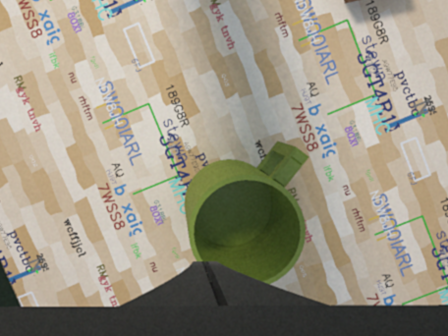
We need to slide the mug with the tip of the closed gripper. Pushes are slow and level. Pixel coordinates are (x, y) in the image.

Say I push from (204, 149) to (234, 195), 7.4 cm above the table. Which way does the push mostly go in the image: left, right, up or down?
down

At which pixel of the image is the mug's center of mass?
(240, 208)

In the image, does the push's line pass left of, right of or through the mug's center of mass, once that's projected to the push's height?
Through it

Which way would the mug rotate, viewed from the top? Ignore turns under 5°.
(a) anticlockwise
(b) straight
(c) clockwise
b
